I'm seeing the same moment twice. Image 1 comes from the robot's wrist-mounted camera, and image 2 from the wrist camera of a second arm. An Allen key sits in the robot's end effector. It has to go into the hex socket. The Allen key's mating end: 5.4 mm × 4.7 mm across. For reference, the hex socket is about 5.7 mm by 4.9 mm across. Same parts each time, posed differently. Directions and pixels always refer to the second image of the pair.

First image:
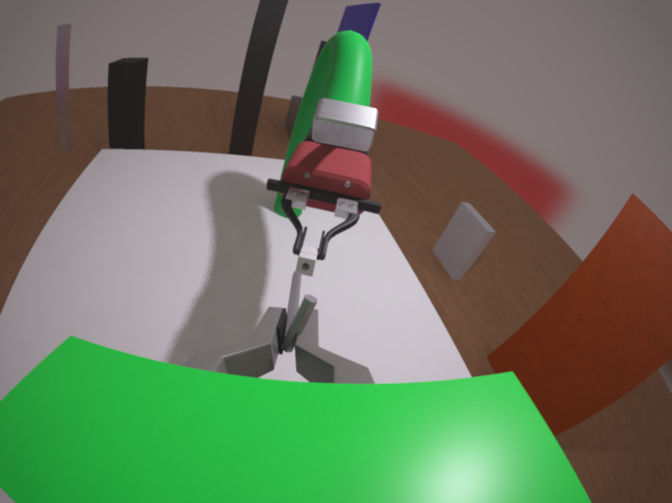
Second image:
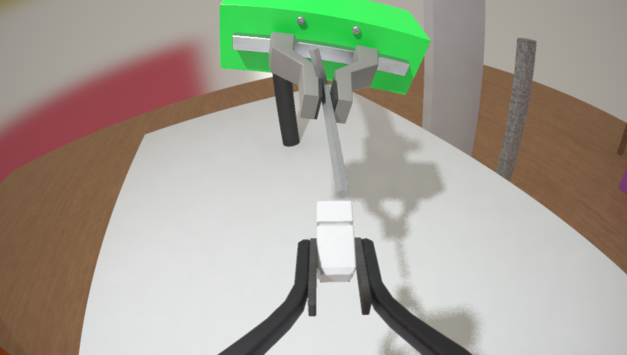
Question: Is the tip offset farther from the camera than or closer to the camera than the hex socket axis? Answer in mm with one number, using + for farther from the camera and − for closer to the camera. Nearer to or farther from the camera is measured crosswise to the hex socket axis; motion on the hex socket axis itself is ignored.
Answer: 3
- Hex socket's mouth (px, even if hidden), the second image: (333,209)
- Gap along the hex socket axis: 8 mm

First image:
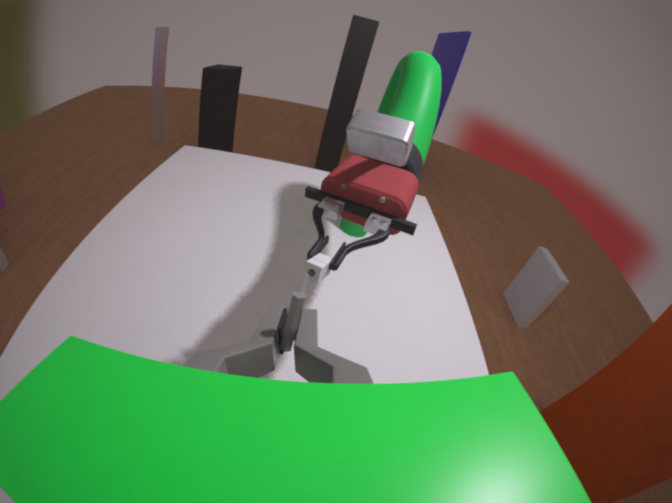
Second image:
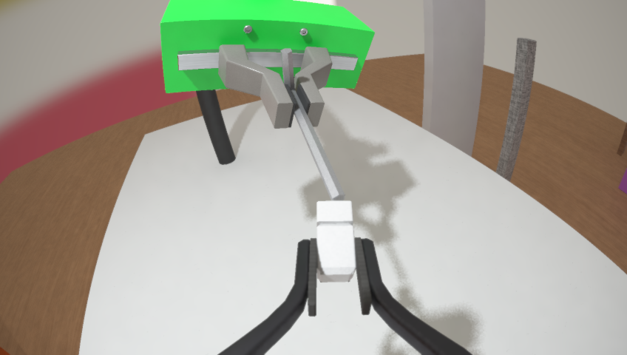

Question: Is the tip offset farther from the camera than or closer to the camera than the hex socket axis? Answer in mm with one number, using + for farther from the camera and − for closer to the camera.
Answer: 1
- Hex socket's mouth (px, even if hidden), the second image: (333,209)
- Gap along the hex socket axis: 5 mm

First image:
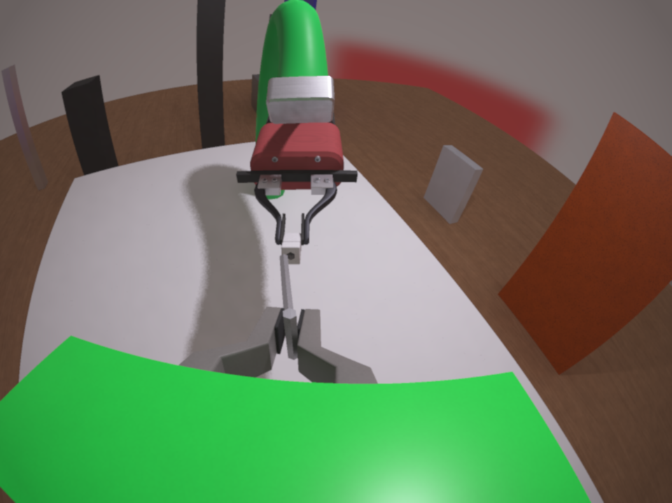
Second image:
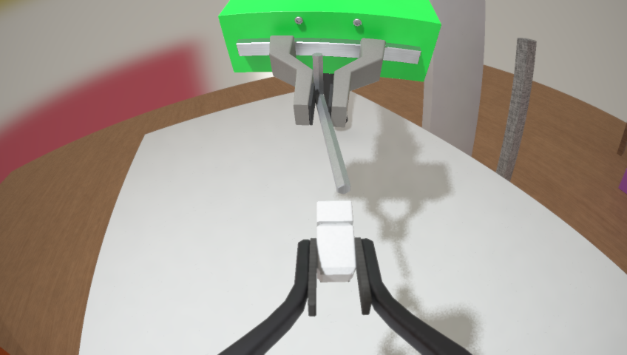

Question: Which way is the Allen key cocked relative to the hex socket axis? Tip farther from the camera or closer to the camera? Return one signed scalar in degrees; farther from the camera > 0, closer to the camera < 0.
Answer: -8.3

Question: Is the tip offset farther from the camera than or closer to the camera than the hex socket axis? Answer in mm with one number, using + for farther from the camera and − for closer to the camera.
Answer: -2
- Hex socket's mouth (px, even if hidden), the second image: (333,209)
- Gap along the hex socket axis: 6 mm

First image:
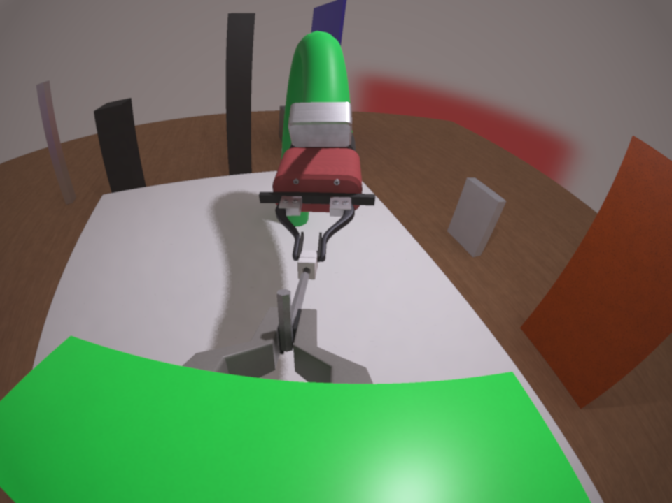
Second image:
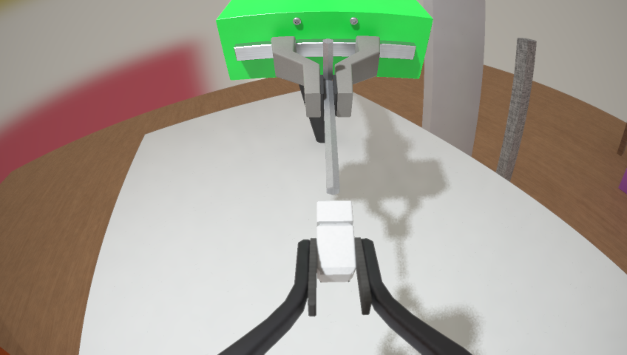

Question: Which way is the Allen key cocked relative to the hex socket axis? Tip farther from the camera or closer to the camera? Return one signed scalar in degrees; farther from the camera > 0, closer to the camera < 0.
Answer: 0.0

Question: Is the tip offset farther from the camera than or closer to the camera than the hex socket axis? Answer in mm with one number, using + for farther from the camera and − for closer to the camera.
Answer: 0
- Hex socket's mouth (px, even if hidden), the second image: (333,209)
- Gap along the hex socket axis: 7 mm

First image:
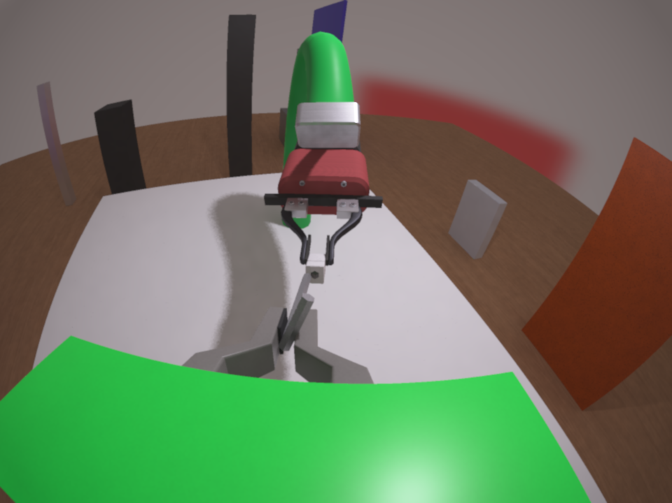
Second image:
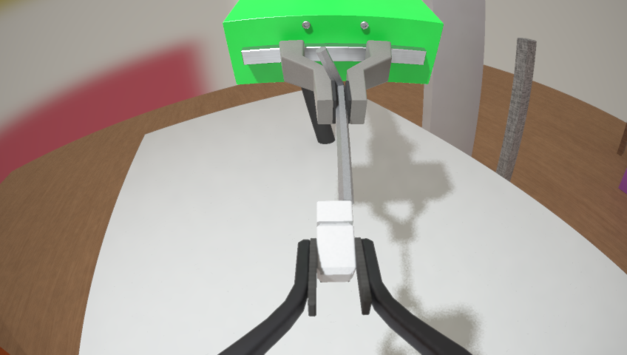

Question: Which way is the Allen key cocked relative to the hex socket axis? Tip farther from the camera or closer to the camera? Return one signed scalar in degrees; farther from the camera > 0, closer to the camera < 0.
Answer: 0.1

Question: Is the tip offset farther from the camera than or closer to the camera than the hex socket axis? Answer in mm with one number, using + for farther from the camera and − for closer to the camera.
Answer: 1
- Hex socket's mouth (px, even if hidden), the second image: (333,209)
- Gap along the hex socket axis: 2 mm
